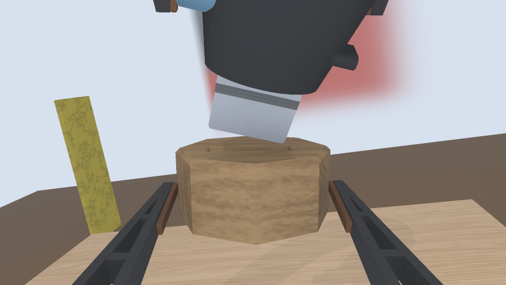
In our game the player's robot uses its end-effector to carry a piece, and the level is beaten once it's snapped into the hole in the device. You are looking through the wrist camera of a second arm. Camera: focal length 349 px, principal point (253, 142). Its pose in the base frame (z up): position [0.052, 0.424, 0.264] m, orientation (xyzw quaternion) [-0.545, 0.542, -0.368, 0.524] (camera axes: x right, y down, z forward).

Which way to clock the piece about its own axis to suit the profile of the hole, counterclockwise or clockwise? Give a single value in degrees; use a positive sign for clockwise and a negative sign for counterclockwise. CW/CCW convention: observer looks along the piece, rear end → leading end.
-1
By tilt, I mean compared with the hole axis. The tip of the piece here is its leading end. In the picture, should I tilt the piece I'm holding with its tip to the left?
No
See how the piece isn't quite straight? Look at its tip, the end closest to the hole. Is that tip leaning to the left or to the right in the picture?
Left
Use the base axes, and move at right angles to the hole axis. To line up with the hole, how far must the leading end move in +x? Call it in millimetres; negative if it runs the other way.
4
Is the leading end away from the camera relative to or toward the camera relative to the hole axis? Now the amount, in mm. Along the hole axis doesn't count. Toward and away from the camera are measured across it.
Unclear from this view: somewhere between 7 mm toward and 3 mm away. A closer look or another angle would help.
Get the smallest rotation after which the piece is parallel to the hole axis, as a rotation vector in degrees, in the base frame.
[-18, 26, 5]
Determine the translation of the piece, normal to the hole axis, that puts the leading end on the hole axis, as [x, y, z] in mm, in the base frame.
[3.8, -0.2, -0.2]
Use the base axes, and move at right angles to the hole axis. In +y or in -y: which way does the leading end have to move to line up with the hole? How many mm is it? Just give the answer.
0 mm
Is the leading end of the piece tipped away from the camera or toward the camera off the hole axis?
away
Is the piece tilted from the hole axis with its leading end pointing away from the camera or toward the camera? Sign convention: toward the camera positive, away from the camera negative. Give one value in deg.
-30
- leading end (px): (246, 130)
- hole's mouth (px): (249, 147)
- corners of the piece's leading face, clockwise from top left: (212, 117), (281, 131), (282, 143), (209, 128)
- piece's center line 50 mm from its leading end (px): (279, 11)
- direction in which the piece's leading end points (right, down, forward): [-0.22, 0.75, 0.62]
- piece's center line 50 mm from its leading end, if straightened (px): (245, 3)
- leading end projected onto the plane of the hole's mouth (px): (247, 149)
